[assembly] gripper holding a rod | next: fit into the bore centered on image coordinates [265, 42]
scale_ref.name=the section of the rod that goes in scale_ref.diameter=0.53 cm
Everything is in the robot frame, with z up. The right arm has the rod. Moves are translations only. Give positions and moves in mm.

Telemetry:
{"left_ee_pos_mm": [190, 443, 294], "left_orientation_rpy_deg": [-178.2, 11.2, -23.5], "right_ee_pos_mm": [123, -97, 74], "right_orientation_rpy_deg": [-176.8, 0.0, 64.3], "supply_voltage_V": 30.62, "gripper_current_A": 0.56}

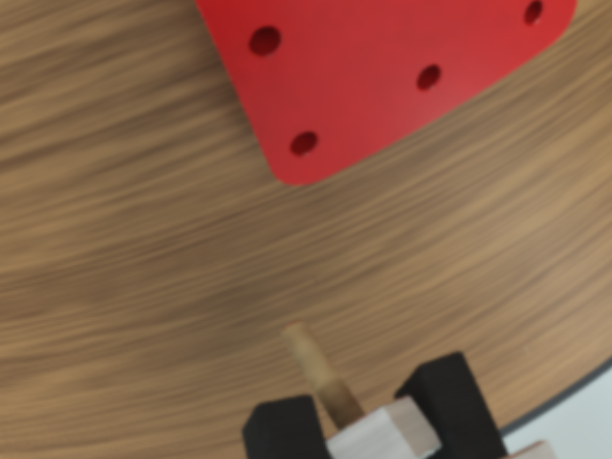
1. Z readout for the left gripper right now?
294
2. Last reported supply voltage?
30.62 V
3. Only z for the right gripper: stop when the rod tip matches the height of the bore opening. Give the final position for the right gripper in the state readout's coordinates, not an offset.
[123, -97, 33]
